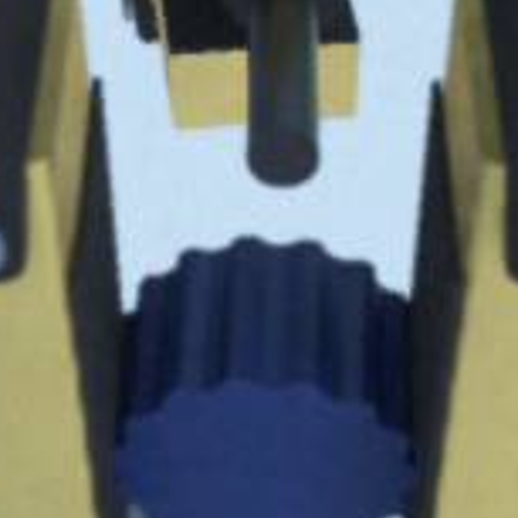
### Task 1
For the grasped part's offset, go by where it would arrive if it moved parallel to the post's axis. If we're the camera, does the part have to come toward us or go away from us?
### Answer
away from us
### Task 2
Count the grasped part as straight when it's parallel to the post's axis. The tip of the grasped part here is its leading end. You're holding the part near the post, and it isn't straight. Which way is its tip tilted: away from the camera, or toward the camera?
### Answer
toward
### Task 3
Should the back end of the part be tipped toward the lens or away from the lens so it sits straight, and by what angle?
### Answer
Toward the lens, 6°
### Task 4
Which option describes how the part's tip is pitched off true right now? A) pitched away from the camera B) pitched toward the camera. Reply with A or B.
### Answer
B
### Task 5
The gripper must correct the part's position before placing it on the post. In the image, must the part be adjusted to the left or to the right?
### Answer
To the right
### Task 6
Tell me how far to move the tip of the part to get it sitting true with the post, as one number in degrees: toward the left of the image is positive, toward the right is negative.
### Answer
2°
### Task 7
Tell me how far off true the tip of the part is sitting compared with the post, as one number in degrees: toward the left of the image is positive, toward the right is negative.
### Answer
-2°
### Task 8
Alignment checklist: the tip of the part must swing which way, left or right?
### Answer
left
